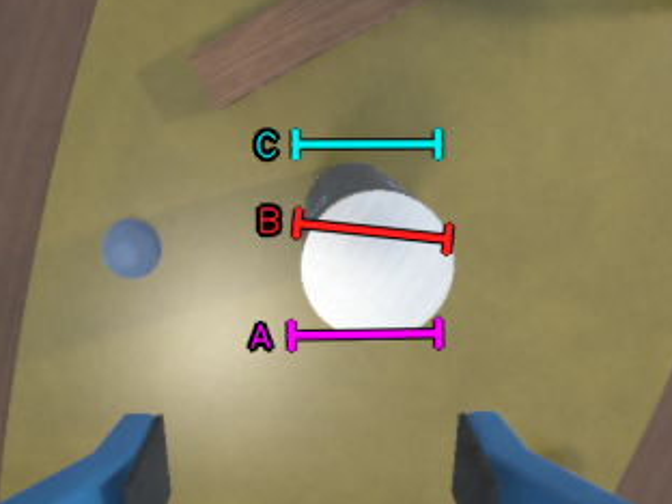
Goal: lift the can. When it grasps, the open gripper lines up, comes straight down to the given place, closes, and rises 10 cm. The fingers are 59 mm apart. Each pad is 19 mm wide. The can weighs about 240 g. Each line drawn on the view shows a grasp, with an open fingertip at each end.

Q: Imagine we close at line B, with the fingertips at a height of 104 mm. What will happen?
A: It's held firmly, and lifts cleanly.
